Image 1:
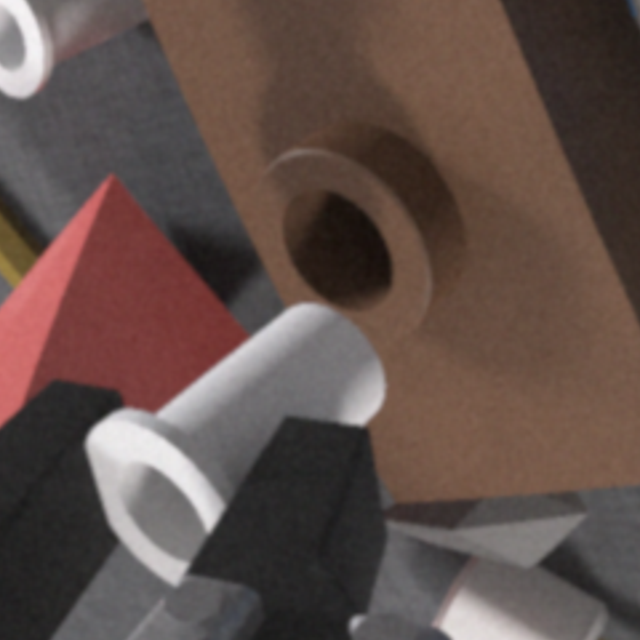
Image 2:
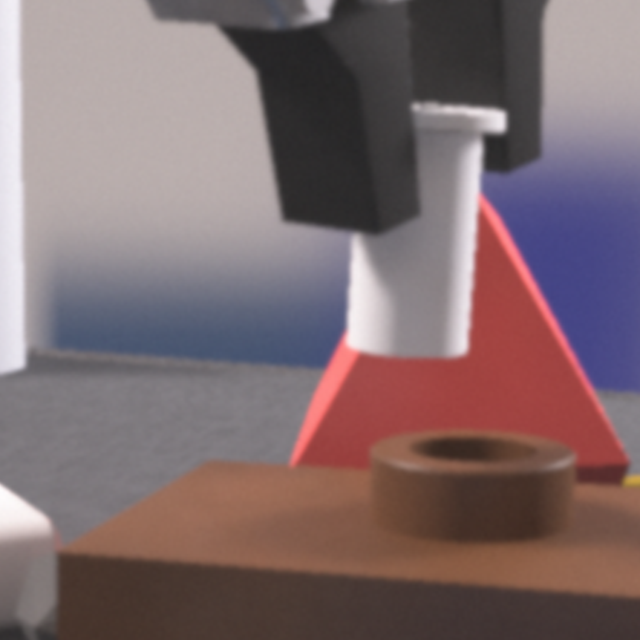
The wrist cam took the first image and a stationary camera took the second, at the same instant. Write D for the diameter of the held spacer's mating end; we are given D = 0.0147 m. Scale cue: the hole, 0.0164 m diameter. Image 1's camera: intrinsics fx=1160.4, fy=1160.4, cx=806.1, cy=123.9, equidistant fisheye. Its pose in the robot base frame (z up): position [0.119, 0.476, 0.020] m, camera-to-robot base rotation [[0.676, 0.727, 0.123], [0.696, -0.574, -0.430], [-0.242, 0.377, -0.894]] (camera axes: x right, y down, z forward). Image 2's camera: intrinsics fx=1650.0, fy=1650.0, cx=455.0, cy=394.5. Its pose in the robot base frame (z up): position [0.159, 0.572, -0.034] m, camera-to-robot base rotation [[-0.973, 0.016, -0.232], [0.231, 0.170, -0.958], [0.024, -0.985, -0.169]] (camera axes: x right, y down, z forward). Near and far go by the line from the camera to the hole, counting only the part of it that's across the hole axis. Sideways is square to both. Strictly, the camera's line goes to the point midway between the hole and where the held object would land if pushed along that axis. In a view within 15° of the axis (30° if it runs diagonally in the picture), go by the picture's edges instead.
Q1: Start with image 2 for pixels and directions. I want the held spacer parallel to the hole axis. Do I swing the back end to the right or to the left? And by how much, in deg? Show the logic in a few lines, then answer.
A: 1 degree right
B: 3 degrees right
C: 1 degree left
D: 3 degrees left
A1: Tip at (406, 346)
20 mm back along its center line: (417, 184)
If it were straight, that would be at (410, 183)
The difference has a component of 7.8 px to the right
At about 8.23 px/mm, that's 7.8 / 8.23 = 0.9 mm
Its back end leans asin(0.9 / 20) = 3° that way, so its tip points to the left
Answer: D

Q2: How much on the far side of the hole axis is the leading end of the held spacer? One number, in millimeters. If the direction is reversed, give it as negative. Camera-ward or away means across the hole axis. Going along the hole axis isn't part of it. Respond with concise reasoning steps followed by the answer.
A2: Image 2: tip at (406, 346), hole at (473, 449)
Image 1: tip at (329, 363), hole at (336, 251)
Let g be the gap along the axis, d the offset away from image 2's camera, and s the offset to the right in image 2
s ≈ -8.6 mm
In image 2 it looks 12.5 mm out along the axis: 0.98 g + 0.2 d = 12.5
In image 1 it looks 8.7 mm out along the axis: 0.73 g + 0.68 d - 0.08 s = 8.7
Solving: g = 13.3 mm, d = -2.4 mm
Answer: -2.4

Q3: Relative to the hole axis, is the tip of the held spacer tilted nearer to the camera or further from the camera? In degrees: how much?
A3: Further, 2 degrees
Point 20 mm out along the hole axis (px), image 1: (235, 338)
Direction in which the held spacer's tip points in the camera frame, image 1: [0.24, -0.32, 0.92]
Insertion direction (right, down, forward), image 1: [0.24, -0.38, 0.89]
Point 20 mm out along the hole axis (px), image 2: (477, 291)
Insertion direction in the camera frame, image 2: [-0.02, 0.99, 0.17]
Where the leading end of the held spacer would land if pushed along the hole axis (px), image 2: (404, 451)
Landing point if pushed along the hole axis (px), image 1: (390, 304)
